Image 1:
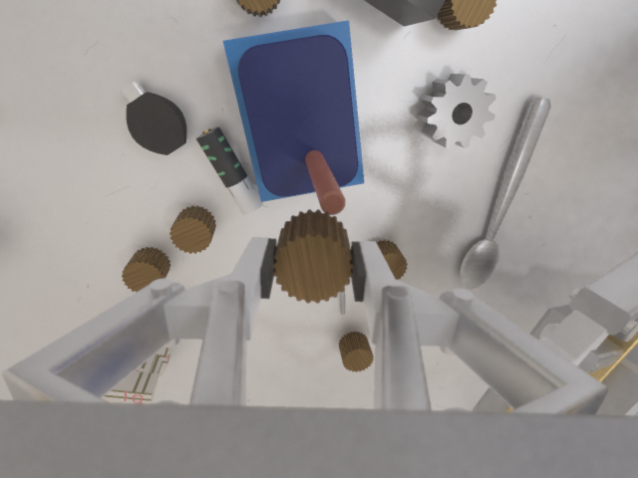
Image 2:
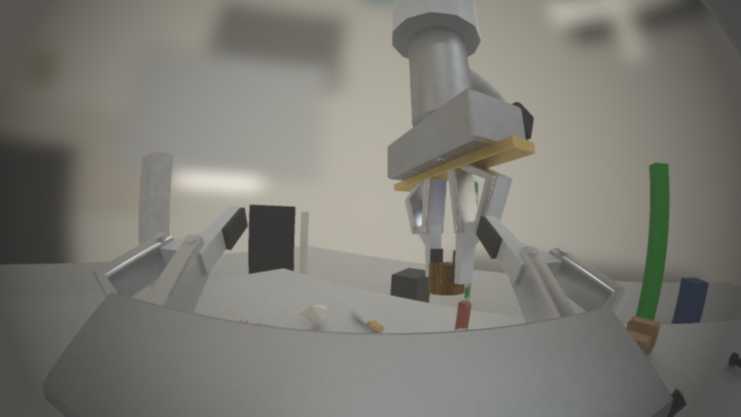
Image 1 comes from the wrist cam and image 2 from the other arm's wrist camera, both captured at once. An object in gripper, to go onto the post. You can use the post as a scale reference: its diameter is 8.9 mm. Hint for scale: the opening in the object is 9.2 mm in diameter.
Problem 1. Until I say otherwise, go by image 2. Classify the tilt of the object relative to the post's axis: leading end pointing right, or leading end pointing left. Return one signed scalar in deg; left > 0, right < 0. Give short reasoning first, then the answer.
Leading end at (446, 292)
10 mm back along its center line: (446, 276)
If it were straight, that would be at (447, 277)
The difference has a component of 1.0 px left
At about 1.56 px/mm, that's 1.0 / 1.56 = 0.6 mm
Its tail end leans asin(0.6 / 10) = 3° that way, so its leading end points right
=> -3
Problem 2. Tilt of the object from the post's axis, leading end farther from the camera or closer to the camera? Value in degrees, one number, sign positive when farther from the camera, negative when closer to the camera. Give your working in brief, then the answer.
If it were straight, the object would be seen about 74° from end-on
It's seen about 79° from end-on
Its tail end leans 79 - 74 = 5° farther from the camera, so its leading end points closer to the camera
=> -5
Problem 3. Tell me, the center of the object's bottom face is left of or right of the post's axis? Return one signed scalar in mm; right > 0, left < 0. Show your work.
Leading end at (446, 292), post at (465, 302)
Gap along the axis ≈ 6.1 mm
Pushed straight on, it lands at (445, 301)
Its miss has a component of 20.0 px left
Scale that way ≈ 1.53 px/mm
Offset = 20.0 / 1.53 = 13.1 mm
=> -13.1
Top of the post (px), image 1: (333, 204)
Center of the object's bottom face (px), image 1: (313, 241)
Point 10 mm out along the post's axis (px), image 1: (338, 215)
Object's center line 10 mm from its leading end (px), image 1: (313, 256)
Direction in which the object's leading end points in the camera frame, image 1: [-0.01, -0.43, 0.90]
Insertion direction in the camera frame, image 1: [-0.12, -0.44, 0.89]
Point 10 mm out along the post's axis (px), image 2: (466, 287)
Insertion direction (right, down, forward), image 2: [-0.05, 1.00, 0.00]
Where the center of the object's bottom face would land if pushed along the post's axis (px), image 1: (311, 233)
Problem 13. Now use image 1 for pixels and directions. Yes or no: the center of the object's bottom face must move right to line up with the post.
Yes
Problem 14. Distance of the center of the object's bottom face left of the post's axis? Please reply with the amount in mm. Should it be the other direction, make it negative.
10.1
